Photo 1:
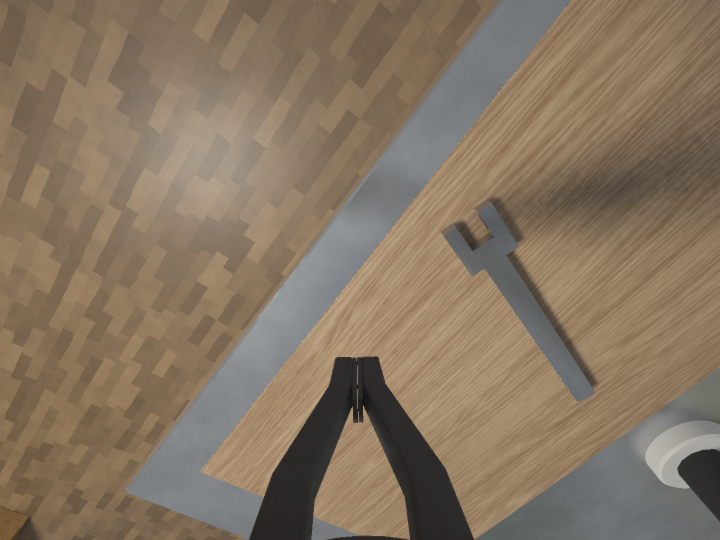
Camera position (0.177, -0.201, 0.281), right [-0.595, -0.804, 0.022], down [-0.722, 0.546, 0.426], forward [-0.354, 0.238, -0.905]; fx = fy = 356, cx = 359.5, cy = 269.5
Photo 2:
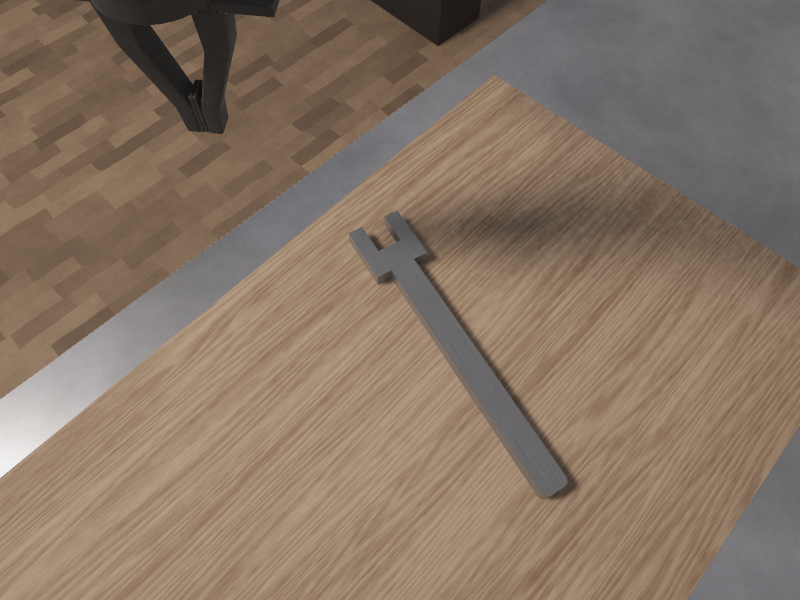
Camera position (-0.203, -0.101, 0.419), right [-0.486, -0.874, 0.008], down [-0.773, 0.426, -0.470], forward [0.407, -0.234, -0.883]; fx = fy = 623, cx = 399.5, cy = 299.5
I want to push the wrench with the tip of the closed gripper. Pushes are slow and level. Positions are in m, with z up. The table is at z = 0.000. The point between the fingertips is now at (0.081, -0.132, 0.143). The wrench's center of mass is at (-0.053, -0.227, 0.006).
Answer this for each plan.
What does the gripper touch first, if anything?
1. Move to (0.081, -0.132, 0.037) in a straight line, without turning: Nothing
